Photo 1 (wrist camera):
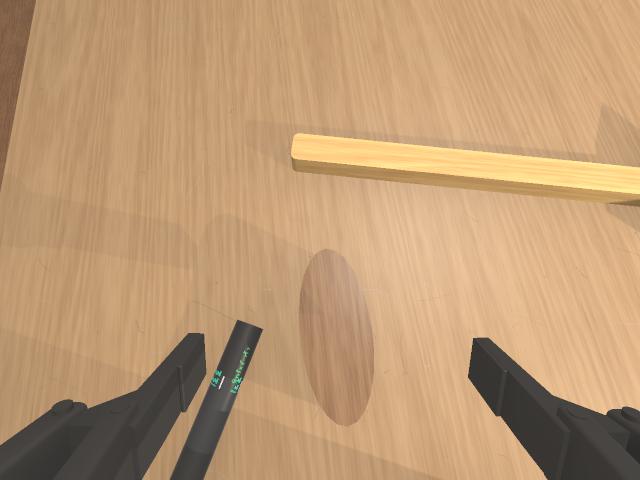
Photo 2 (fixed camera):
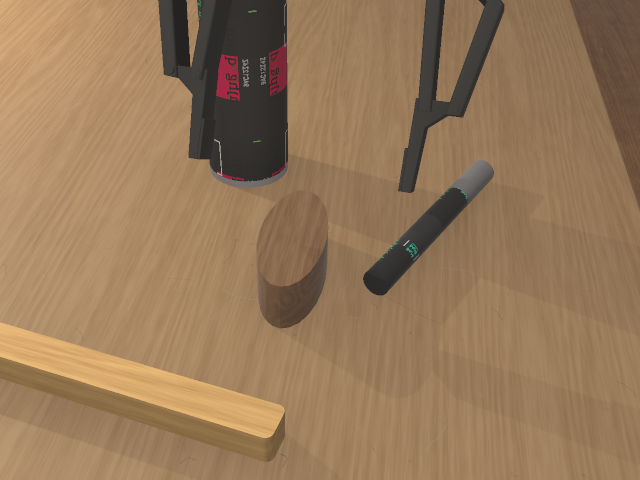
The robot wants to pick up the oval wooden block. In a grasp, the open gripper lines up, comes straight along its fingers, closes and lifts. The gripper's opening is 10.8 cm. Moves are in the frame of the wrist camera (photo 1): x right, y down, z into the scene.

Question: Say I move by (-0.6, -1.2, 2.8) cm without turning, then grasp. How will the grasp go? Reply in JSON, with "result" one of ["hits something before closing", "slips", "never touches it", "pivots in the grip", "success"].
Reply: {"result": "never touches it"}
